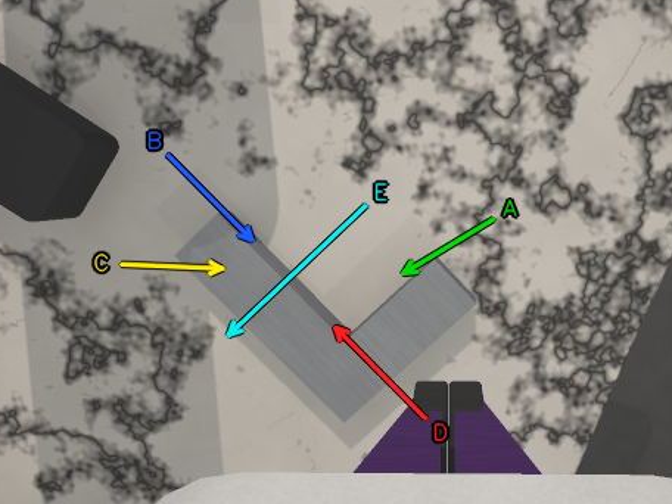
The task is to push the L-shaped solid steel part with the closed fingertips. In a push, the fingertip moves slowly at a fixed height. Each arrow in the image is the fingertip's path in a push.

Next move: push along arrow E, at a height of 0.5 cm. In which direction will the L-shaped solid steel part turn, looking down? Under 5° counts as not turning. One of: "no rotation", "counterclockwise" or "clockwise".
counterclockwise
